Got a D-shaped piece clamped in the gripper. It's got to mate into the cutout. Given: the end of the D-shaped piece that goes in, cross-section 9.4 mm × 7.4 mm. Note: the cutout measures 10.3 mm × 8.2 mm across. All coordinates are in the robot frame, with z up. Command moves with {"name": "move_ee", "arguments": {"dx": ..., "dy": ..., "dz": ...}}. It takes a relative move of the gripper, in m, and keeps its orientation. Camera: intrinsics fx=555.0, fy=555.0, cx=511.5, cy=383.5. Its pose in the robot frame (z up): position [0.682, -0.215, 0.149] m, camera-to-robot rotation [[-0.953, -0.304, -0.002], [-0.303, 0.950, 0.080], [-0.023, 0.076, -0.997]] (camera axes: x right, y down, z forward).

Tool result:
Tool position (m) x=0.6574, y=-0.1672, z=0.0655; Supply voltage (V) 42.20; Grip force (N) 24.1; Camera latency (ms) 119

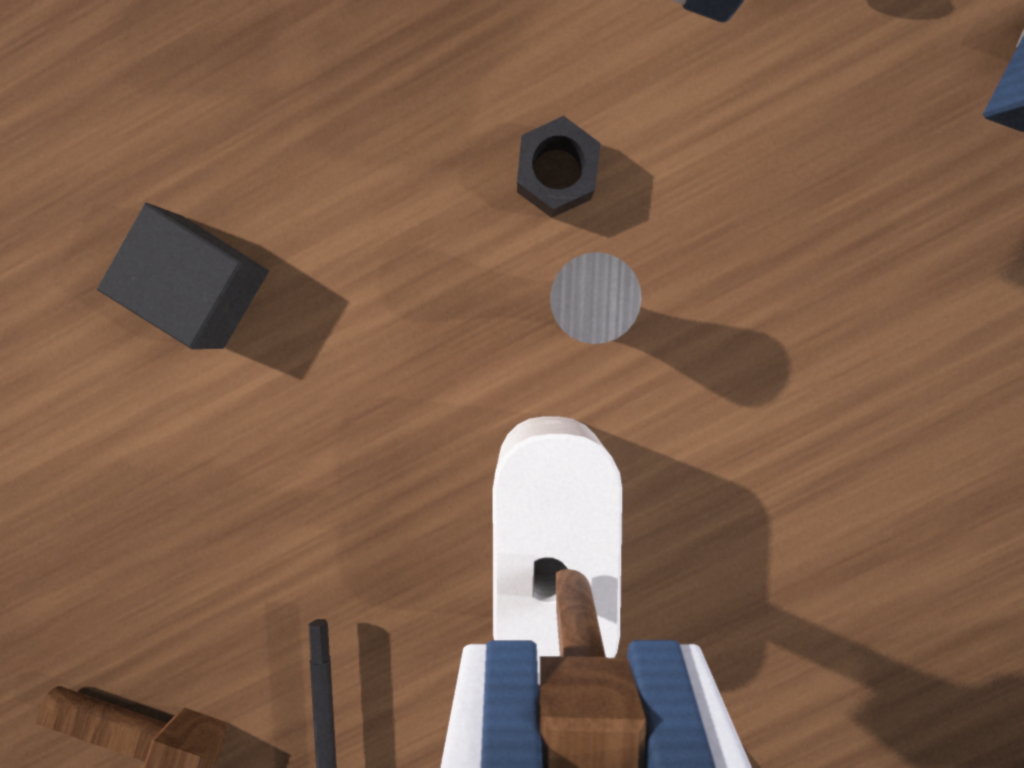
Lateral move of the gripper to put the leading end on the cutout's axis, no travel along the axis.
{"name": "move_ee", "arguments": {"dx": 0.0039, "dy": 0.0014, "dz": 0.0000}}
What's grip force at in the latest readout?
24.1 N
